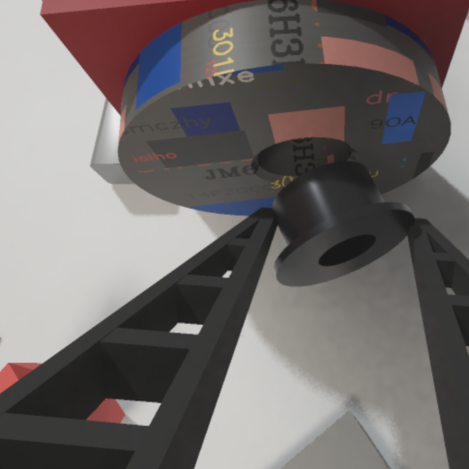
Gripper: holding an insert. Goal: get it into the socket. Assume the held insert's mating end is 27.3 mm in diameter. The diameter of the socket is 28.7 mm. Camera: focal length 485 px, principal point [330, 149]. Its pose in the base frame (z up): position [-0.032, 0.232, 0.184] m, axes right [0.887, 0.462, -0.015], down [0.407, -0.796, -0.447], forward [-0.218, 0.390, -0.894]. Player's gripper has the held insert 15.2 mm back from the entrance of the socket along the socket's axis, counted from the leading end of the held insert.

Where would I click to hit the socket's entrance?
[305, 163]
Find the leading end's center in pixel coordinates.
[321, 192]
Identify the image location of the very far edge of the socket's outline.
[308, 181]
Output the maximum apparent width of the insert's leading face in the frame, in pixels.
103 px
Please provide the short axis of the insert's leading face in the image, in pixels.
46 px
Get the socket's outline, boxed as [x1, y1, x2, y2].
[257, 140, 352, 182]
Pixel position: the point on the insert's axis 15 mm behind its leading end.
[343, 242]
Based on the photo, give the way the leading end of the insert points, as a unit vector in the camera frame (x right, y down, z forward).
[-0.38, -0.78, 0.50]
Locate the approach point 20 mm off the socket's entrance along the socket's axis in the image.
[312, 226]
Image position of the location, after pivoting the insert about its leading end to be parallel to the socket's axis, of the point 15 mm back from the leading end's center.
[328, 248]
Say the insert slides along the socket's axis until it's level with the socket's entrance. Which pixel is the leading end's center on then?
[315, 141]
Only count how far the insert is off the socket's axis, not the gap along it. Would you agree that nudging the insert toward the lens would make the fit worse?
Yes
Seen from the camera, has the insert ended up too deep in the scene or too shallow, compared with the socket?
Too shallow
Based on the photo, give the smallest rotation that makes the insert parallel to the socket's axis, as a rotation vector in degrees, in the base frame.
[5, 3, -16]
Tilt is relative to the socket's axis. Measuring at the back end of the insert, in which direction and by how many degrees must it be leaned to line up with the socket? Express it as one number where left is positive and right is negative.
+15°
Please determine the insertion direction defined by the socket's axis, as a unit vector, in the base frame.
[-0.56, 0.83, 0.00]
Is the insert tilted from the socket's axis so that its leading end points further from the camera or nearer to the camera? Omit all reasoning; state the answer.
Further
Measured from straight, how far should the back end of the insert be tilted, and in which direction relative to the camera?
6°, away from the camera
